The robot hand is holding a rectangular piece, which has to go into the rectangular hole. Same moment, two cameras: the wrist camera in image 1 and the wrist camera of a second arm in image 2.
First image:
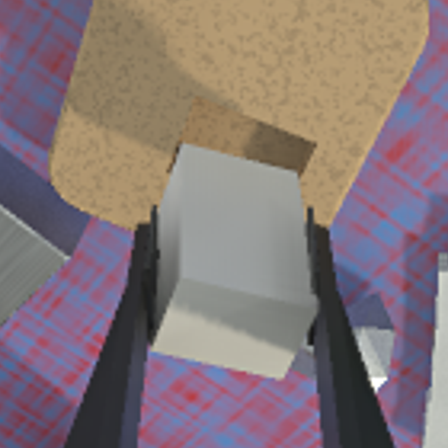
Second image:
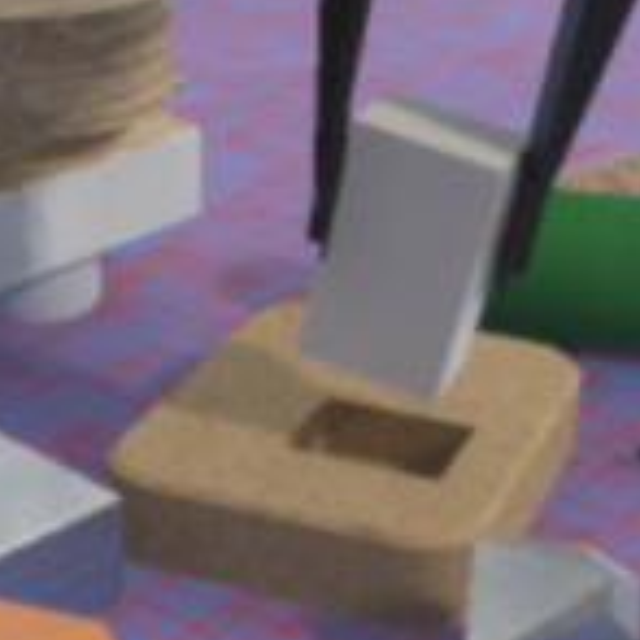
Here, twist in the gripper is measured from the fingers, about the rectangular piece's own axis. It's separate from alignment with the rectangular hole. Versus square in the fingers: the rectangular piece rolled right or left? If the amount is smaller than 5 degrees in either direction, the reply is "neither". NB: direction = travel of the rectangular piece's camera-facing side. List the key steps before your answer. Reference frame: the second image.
Across its leading end, its midline runs from (314, 332) to (449, 383)
Square in the fingers, that would run from (309, 341) to (453, 372)
So it's rolled about 18° left
Answer: left

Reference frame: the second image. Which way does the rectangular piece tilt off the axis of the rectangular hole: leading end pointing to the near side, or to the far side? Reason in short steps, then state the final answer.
If it were straight, the rectangular piece would be seen about 65° from end-on
It's seen about 63° from end-on
Its rear end leans 65 - 63 = 2° to the near side, so its leading end points to the far side
Answer: far side

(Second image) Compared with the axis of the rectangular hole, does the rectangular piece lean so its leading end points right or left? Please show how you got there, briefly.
Leading end at (381, 357)
30 mm back along its center line: (430, 179)
If it were straight, that would be at (392, 170)
The difference has a component of 39.0 px right
At about 6.91 px/mm, that's 39.0 / 6.91 = 5.6 mm
Its rear end leans asin(5.6 / 30) = 11° that way, so its leading end points left
Answer: left

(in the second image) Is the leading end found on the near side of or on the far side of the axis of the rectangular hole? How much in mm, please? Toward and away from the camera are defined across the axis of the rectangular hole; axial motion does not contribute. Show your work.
The second image: leading end at (381, 357), rectangular hole at (379, 437)
The first image: leading end at (226, 192), rectangular hole at (239, 158)
Let g be the gap along the axis, d the offset away from the second image's camera, and s the offset to the right in the second image
s ≈ -0.5 mm
In the second image it looks 12.3 mm out along the axis: 0.89 g + 0.46 d = 12.3
In the first image it looks 6.8 mm out along the axis: 0.52 g - 0.84 d - 0.18 s = 6.8
Solving: g = 13.6 mm, d = 0.4 mm
Answer: 0.4 mm to the far side
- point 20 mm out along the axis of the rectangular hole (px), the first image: (224, 211)
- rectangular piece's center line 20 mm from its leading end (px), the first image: (230, 258)
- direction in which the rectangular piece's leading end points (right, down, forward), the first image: [0.00, -0.57, 0.82]
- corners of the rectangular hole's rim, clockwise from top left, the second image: (325, 396), (477, 427), (439, 481), (280, 447)
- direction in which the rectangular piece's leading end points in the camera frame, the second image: [-0.19, 0.82, 0.54]
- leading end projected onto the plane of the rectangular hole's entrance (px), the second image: (376, 435)
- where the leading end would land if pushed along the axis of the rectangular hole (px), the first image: (237, 156)
